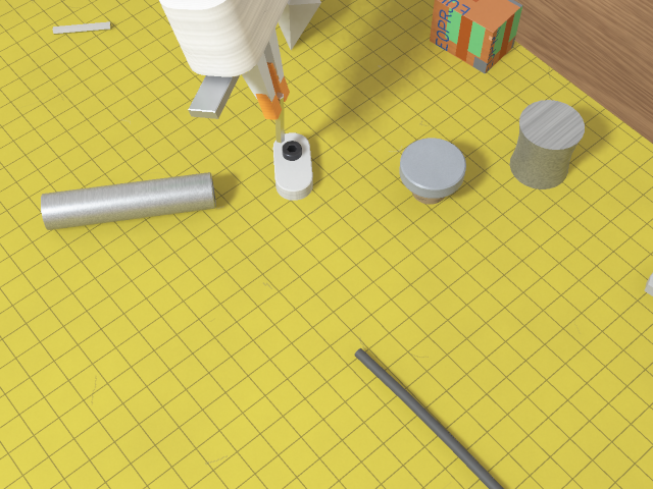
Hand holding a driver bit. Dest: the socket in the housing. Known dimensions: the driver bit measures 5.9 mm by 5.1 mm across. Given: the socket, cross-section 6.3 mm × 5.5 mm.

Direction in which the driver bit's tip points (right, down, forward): [-0.03, 0.54, 0.84]
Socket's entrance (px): (291, 148)
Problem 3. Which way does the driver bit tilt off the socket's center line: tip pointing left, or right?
Left
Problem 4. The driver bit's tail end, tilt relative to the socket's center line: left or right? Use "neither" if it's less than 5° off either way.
neither
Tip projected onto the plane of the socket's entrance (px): (280, 149)
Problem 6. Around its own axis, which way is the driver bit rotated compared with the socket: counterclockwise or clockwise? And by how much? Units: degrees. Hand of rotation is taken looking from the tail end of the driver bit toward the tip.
Unclear from this view: probably between 52.0° clockwise and 19.0° clockwise. A closer look or another angle would help.
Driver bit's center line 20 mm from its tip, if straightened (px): (278, 119)
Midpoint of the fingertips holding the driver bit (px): (277, 105)
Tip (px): (280, 139)
